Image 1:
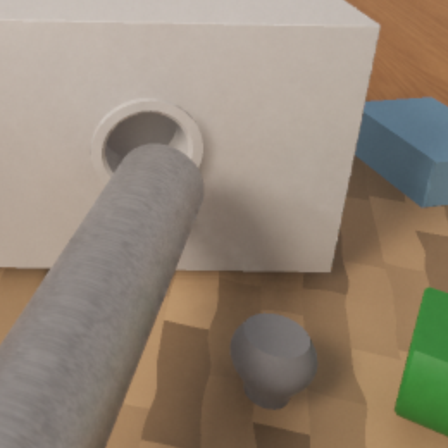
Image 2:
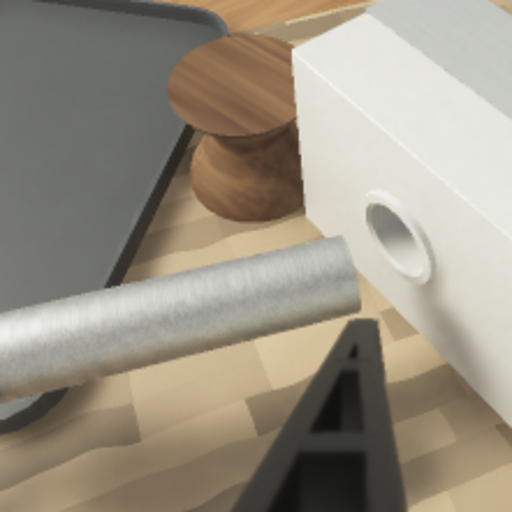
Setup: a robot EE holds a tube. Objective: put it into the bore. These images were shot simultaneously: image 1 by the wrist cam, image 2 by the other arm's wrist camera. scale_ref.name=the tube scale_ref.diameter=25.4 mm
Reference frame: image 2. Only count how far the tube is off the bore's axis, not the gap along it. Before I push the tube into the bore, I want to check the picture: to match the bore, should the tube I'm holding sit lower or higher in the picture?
higher
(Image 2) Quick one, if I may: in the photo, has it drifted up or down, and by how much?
Down, 0.9 mm
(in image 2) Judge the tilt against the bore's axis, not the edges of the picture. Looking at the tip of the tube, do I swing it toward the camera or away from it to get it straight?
Away
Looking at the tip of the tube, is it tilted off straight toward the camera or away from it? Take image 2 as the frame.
Toward
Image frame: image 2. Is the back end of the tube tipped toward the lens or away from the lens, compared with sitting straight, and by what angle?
Away from the lens, 10°
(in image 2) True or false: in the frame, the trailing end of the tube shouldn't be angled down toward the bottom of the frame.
False
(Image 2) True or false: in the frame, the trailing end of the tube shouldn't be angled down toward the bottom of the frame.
False
